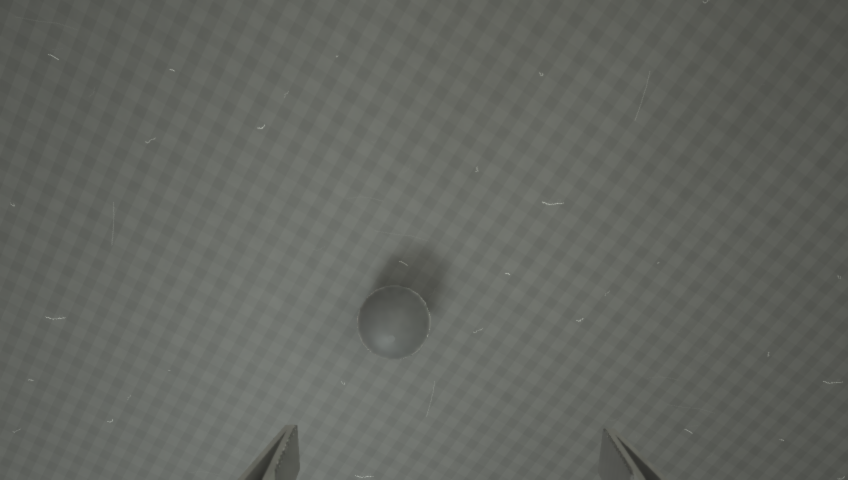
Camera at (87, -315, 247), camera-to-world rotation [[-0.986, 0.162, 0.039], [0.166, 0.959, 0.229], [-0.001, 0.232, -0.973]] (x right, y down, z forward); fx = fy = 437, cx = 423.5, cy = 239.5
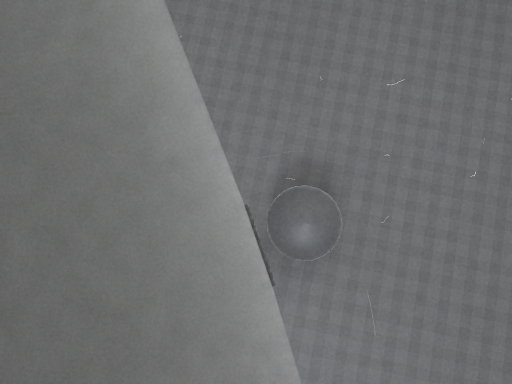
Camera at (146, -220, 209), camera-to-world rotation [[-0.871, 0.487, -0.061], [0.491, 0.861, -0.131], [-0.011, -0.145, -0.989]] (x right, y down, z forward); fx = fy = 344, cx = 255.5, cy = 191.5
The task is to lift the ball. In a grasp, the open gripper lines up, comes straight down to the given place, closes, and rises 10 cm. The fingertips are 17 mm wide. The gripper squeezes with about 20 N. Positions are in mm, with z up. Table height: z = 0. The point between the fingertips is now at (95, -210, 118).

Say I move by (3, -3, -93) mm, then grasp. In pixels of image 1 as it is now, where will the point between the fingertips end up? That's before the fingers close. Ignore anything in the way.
(433, 326)

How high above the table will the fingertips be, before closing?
25 mm

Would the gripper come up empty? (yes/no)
no

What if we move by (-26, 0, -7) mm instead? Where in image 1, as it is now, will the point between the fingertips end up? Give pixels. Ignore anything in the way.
(520, 424)

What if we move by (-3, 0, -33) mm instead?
(453, 391)
